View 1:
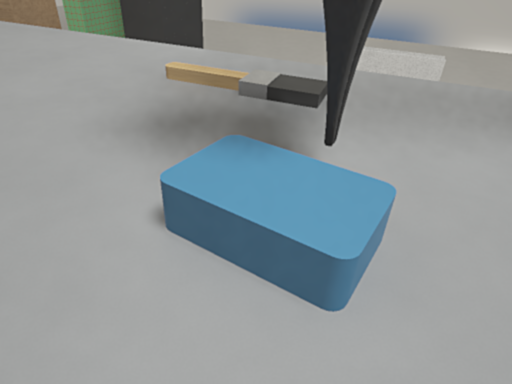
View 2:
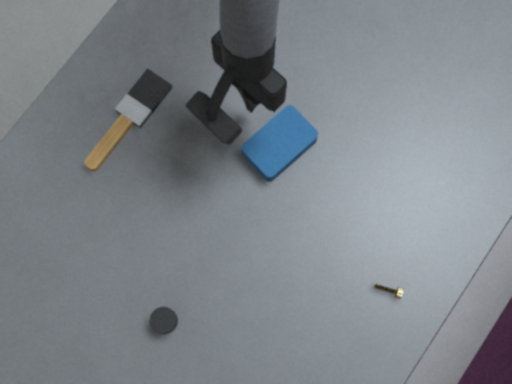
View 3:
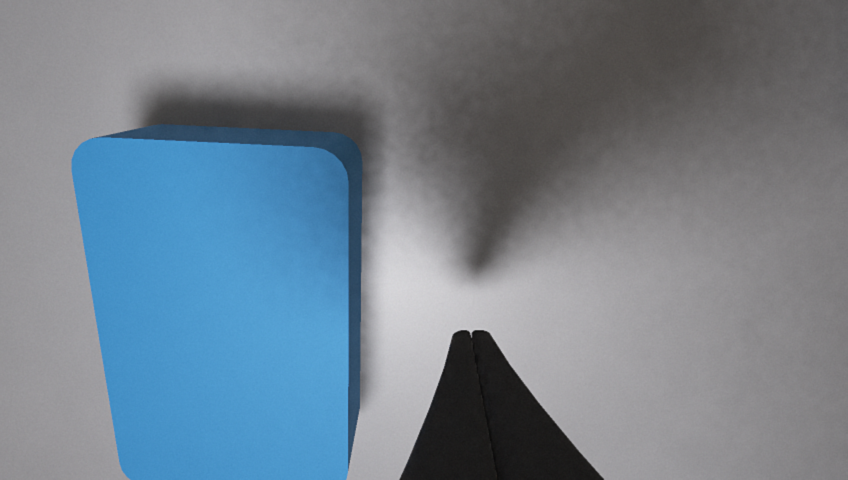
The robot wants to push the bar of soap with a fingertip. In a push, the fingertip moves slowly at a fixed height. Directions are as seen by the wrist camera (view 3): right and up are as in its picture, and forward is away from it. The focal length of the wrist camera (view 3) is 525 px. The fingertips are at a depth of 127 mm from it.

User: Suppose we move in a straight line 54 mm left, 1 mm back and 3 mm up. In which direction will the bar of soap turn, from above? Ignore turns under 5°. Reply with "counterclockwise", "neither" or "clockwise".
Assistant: neither

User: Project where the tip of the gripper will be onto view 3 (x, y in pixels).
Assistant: (244, 325)

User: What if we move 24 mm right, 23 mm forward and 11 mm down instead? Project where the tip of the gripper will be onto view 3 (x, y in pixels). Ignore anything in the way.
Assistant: (548, 360)
